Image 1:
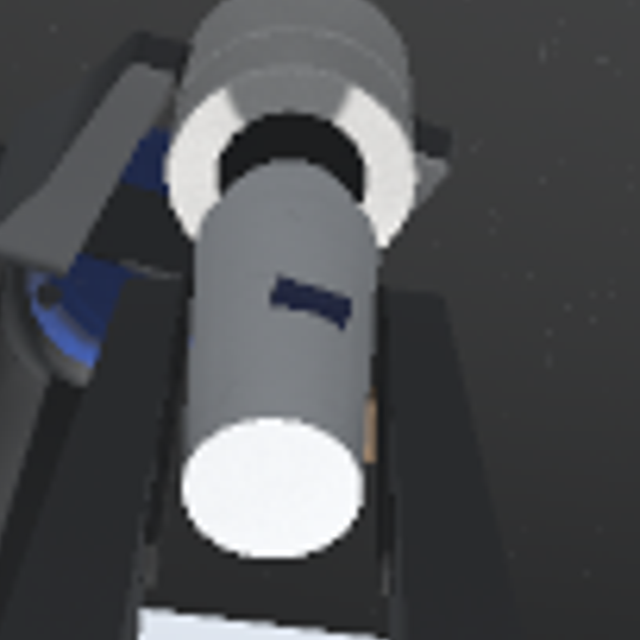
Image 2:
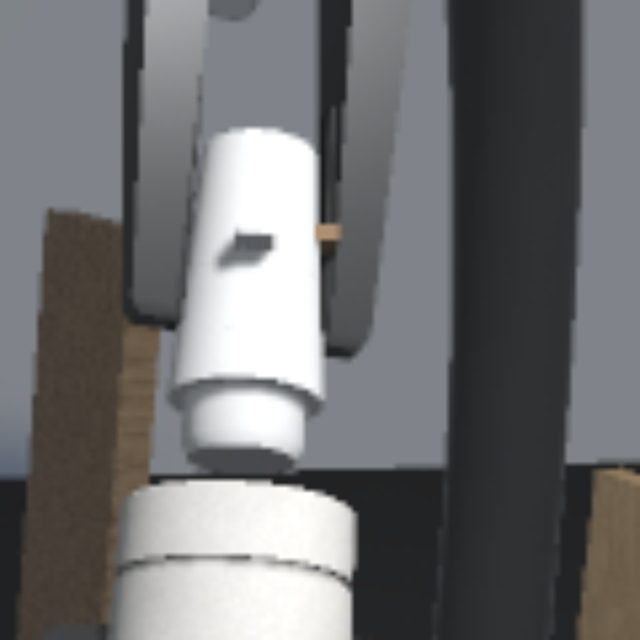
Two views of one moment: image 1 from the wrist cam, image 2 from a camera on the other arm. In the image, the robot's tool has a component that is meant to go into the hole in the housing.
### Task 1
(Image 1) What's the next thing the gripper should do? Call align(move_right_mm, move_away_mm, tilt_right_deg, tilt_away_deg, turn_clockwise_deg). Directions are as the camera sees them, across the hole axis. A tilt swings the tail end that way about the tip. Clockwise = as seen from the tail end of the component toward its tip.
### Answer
align(0.0, -0.4, 0, 0, 0)
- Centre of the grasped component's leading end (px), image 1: (289, 212)
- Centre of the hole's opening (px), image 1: (291, 178)
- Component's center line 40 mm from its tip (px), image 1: (273, 469)
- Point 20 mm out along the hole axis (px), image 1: (285, 285)
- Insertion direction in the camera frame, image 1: [0.00, -0.42, 0.91]
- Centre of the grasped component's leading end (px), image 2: (241, 460)
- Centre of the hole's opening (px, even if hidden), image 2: (238, 511)
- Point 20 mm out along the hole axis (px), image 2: (247, 358)
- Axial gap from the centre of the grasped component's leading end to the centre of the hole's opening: 6.3 mm
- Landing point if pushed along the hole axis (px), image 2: (238, 510)
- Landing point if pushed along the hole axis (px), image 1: (291, 181)
